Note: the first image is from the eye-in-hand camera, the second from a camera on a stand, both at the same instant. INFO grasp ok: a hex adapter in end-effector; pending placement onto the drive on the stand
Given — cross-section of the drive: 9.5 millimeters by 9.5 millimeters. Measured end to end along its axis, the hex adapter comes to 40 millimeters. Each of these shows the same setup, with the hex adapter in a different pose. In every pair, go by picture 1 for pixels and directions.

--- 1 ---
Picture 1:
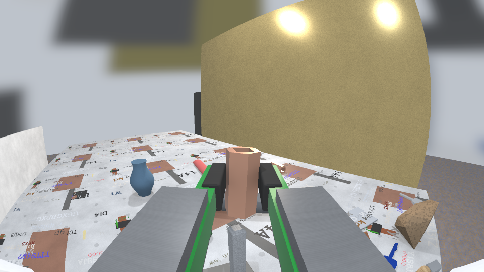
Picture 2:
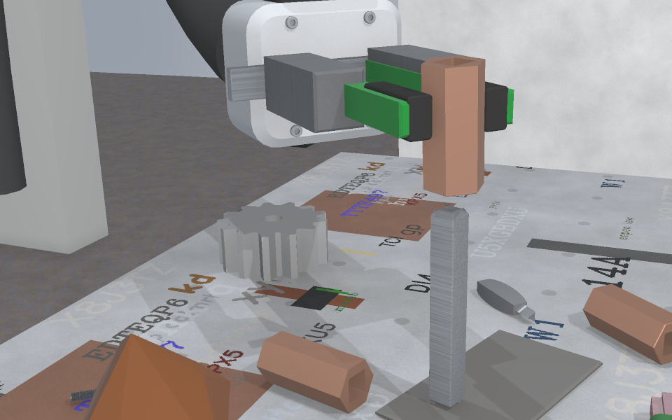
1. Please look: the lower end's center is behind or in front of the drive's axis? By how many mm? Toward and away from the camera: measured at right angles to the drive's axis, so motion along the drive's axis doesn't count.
Behind, 6 mm
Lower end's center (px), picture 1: [240, 210]
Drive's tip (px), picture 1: [236, 227]

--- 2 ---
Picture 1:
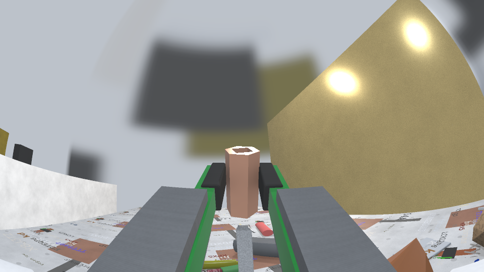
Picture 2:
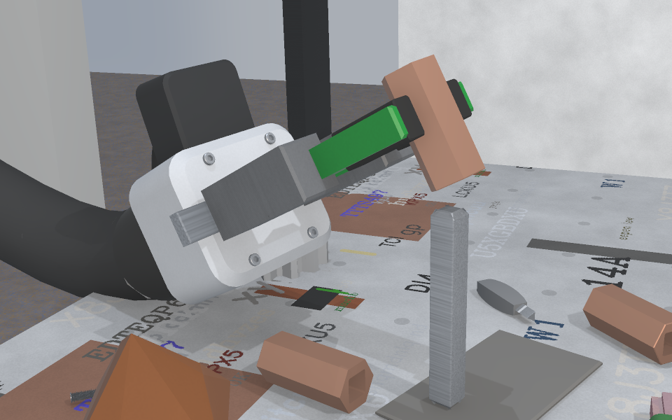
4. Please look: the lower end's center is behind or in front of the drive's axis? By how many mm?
Behind, 3 mm
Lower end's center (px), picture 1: [242, 210]
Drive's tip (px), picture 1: [243, 225]

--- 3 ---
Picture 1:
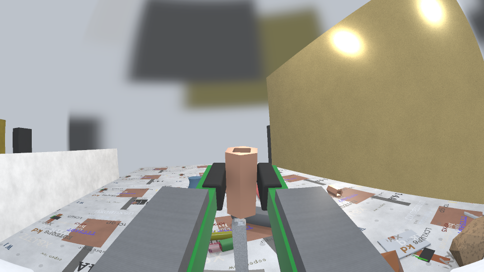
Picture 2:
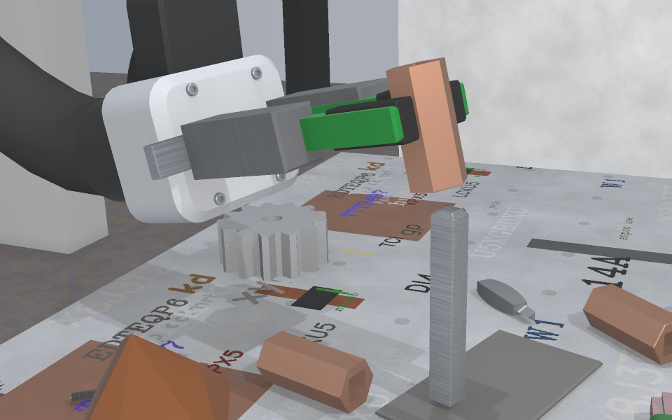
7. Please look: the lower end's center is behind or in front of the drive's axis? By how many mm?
In front, 3 mm
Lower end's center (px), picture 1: [241, 210]
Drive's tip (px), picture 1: [238, 219]

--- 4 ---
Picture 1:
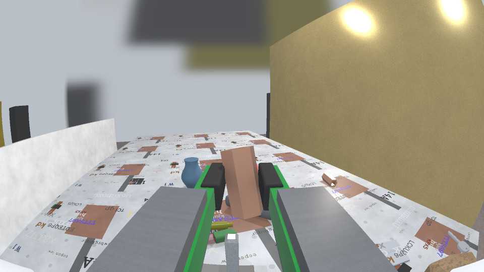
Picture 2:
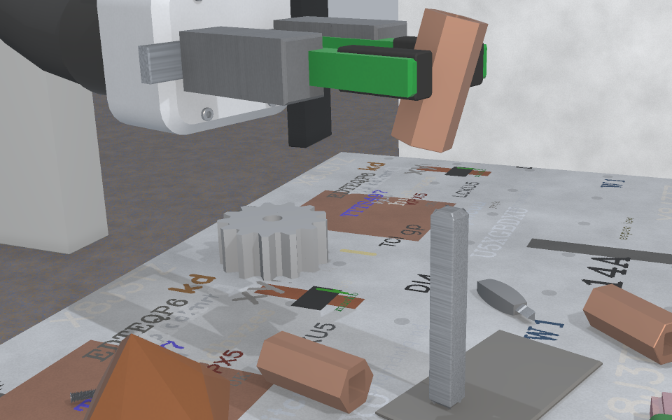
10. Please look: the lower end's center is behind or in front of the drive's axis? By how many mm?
In front, 4 mm
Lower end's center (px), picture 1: [248, 212]
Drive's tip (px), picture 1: [231, 236]

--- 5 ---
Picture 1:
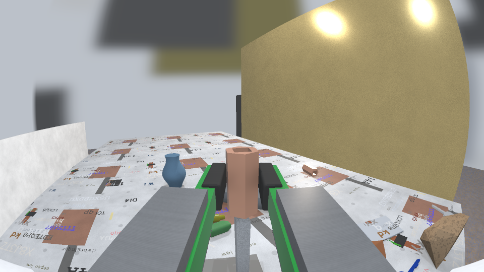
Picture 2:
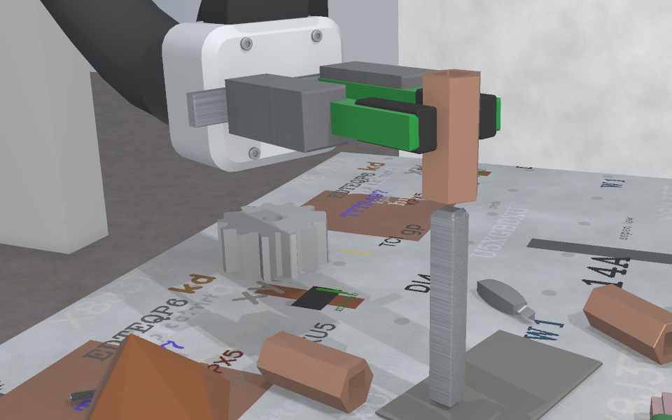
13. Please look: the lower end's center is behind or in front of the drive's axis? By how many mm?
0 mm
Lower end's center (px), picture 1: [242, 210]
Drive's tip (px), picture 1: [242, 216]
